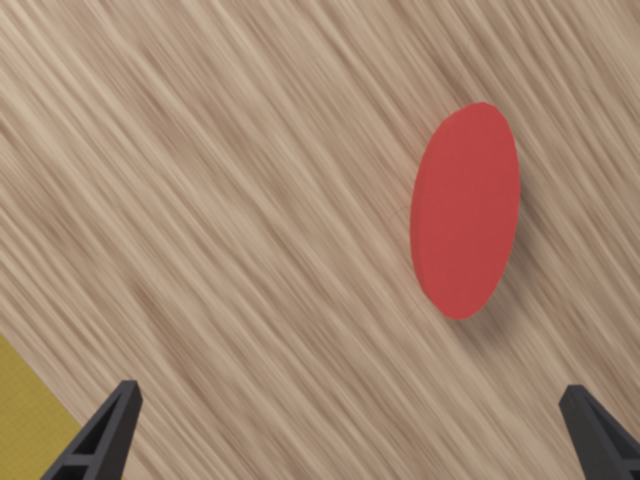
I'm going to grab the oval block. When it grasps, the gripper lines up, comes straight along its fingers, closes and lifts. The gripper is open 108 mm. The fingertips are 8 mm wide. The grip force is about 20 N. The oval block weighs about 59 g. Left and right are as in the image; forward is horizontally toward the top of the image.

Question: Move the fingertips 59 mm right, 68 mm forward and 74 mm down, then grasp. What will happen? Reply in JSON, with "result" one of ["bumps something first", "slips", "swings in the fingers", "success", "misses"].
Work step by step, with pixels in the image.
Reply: Open fingertips: (352, 139) and (630, 143)
Their height above the table: 34 mm
Way in: clear.
Between the pads: nothing. They close 11 mm short of it.
Answer: {"result": "misses"}
